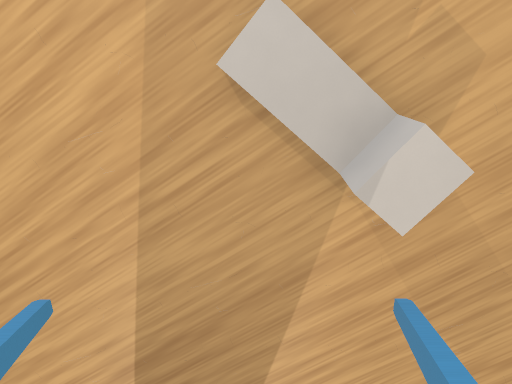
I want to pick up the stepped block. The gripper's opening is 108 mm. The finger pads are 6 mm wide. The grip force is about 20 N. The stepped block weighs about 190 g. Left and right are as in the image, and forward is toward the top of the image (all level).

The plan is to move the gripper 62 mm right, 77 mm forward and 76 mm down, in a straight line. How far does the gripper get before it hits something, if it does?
All the way

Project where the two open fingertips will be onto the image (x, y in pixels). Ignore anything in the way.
[252, 54] and [498, 49]
